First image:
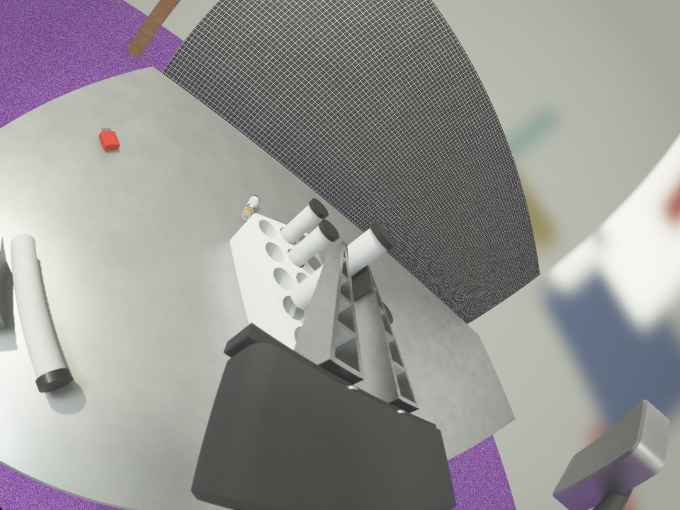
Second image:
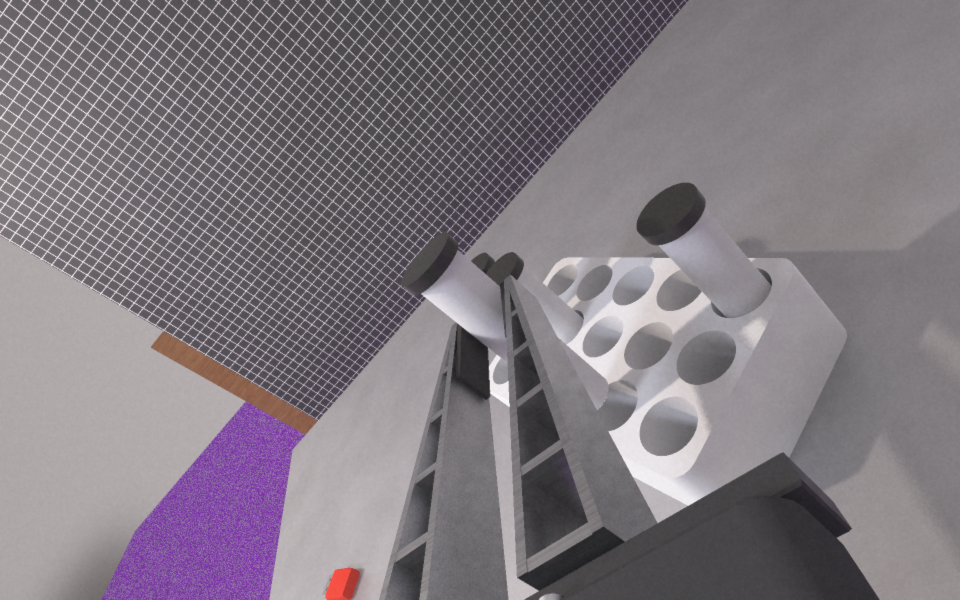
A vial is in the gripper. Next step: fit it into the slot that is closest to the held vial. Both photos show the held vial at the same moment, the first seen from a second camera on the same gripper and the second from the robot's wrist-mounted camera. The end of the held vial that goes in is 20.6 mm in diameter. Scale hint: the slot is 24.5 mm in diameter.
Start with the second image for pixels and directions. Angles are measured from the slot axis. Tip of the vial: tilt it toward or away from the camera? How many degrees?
Away, 2°
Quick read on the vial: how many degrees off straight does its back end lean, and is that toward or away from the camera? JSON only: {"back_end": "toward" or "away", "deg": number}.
{"back_end": "away", "deg": 2}
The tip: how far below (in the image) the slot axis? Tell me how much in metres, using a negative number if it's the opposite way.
0.004
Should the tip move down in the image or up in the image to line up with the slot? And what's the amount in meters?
Up, 0.004 m
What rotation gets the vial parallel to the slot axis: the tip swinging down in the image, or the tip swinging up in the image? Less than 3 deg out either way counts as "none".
none
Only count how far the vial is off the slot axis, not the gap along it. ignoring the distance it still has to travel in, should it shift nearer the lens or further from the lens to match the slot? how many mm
nearer the lens, 1 mm
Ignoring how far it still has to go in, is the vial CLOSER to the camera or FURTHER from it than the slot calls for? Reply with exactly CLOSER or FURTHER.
FURTHER
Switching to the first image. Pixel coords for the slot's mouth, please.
(293, 307)
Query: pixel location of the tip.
(298, 299)
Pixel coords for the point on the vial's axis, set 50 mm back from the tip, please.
(342, 266)
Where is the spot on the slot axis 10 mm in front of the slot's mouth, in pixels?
(301, 302)
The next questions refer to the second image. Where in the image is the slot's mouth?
(613, 405)
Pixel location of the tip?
(589, 397)
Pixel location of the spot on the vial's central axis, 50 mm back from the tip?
(507, 328)
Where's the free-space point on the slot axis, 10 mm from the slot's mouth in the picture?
(598, 393)
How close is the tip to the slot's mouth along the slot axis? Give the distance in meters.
0.011 m
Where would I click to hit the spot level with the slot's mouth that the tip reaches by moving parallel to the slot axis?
(606, 410)
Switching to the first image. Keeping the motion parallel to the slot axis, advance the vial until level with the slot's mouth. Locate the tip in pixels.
(290, 305)
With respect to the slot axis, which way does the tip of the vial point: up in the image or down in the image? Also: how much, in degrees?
Down, 1 deg
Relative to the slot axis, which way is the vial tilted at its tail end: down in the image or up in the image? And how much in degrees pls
Up, 1 deg
